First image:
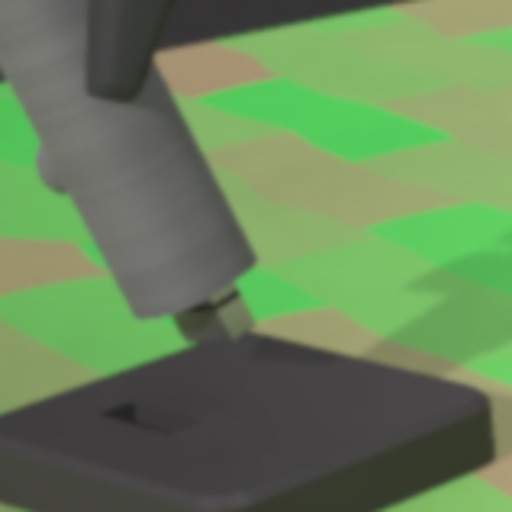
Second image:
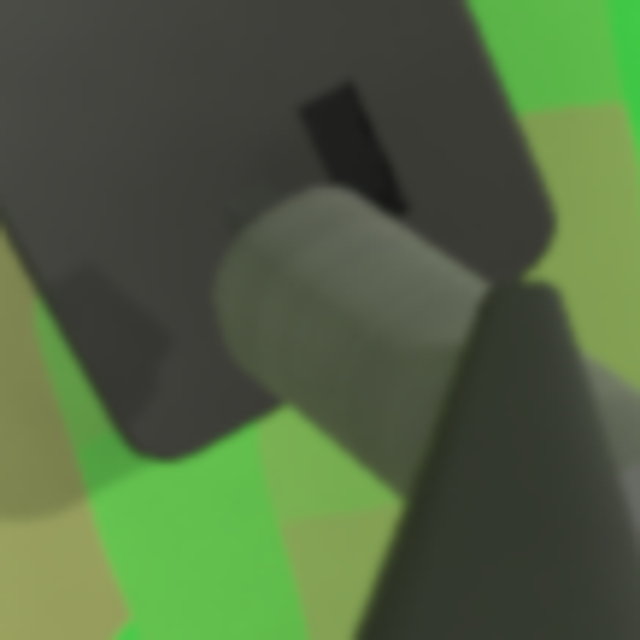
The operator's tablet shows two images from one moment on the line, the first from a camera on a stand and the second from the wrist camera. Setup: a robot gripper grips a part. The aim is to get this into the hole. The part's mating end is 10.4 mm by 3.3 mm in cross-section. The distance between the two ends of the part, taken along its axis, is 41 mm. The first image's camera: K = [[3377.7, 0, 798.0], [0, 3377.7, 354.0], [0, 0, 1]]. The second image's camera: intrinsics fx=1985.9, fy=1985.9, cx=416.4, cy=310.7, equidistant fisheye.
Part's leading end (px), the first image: (221, 334)
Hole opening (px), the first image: (151, 417)
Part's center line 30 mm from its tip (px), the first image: (85, 79)
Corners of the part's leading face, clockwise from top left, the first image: (186, 342), (209, 327), (256, 326), (232, 341)
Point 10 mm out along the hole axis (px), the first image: (139, 325)
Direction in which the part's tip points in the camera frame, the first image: [0.40, 0.86, 0.31]
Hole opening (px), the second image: (354, 160)
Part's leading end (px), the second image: (255, 249)
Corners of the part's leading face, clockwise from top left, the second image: (221, 205), (258, 183), (288, 291), (253, 312)
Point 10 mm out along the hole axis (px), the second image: (395, 203)
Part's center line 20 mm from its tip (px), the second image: (423, 376)
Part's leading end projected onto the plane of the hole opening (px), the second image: (235, 221)
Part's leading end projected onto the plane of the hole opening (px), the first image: (228, 389)
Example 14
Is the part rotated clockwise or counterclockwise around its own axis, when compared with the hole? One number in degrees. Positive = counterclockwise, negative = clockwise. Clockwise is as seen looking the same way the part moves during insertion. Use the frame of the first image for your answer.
-6.4
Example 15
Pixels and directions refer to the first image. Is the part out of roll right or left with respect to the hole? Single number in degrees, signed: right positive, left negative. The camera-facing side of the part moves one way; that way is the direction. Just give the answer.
-6.4
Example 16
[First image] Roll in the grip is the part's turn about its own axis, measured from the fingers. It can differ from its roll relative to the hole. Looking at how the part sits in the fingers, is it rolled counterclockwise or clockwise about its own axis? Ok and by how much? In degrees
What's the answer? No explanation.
Counterclockwise, 4.2°
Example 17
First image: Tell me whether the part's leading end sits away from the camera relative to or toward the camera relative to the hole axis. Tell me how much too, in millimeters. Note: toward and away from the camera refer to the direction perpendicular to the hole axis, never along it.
Away, 5.8 mm
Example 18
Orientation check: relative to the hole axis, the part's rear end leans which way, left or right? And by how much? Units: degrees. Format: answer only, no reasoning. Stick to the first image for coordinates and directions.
Left, 19.9°
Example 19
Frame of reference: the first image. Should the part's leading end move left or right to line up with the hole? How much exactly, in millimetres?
Left, 8.1 mm
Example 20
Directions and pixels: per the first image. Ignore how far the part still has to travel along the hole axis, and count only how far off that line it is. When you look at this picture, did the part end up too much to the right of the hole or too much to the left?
right
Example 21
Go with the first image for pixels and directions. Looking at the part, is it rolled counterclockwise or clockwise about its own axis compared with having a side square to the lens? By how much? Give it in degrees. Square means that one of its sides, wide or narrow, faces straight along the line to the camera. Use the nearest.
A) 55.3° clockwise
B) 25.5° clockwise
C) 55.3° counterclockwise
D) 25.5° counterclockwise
D
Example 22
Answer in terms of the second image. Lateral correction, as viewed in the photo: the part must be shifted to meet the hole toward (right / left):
Right
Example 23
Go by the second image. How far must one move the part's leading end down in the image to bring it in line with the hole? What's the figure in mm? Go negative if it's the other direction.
-3.7
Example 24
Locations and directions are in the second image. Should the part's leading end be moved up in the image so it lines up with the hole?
Yes
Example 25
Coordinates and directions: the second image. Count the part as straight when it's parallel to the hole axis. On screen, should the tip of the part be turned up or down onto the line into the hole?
down
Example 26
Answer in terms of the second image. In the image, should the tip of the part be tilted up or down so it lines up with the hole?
down
